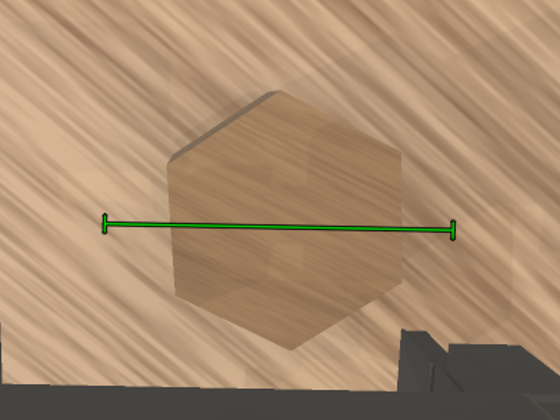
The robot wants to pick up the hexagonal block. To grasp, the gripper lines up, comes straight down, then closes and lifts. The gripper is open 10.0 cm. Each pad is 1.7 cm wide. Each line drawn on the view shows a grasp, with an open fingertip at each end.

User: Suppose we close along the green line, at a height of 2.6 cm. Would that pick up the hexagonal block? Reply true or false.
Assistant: true
